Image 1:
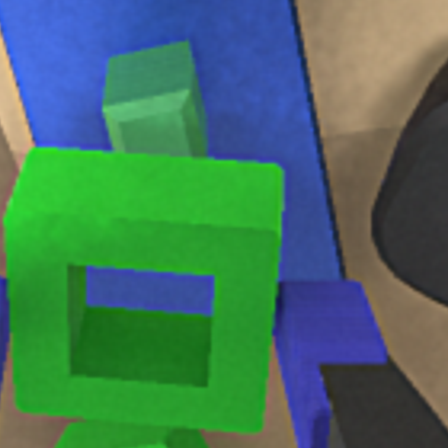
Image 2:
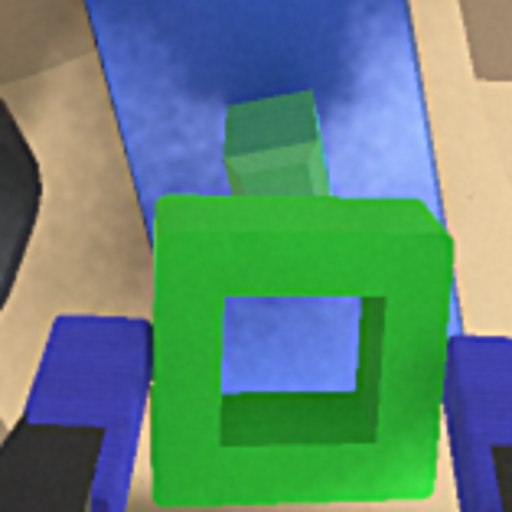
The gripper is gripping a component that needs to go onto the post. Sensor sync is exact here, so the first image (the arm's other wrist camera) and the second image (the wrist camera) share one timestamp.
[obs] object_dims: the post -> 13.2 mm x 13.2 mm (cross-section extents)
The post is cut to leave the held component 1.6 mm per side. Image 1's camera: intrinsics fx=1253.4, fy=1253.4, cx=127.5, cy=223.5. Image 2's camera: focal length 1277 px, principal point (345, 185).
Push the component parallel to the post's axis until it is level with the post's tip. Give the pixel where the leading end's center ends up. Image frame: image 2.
(281, 200)

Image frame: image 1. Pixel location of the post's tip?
(156, 144)

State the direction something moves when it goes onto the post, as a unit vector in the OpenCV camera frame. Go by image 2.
[-0.06, -0.39, 0.92]

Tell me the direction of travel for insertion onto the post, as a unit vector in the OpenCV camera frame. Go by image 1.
[0.03, -0.46, 0.89]

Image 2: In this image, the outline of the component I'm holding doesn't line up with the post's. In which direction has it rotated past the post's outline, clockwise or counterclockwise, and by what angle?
Clockwise, 15°.

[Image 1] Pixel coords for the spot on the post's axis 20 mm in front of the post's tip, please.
(154, 205)

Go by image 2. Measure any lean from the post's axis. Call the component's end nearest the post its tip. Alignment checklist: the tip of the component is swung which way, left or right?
left

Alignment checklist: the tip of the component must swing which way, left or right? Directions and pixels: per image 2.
right

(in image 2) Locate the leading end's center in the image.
(287, 323)

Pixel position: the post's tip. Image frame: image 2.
(280, 199)

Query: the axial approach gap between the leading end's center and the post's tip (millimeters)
35

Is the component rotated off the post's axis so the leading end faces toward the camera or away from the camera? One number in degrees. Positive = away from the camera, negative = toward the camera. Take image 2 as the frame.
7

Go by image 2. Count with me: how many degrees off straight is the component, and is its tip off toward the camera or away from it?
7 degrees, away from the camera.

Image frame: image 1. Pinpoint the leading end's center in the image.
(151, 257)

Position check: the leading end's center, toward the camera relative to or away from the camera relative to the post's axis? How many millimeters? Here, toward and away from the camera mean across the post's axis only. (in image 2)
0 mm

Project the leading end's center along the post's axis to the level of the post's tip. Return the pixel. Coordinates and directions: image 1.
(155, 143)

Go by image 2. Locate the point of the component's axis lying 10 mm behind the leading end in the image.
(298, 359)

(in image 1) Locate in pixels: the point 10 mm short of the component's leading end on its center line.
(142, 309)

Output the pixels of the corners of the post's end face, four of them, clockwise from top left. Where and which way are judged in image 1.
(118, 122), (180, 109), (193, 166), (132, 178)

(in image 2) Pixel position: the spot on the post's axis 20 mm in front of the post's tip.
(283, 264)

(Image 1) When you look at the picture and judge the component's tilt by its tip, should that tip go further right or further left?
The tip should go further left.
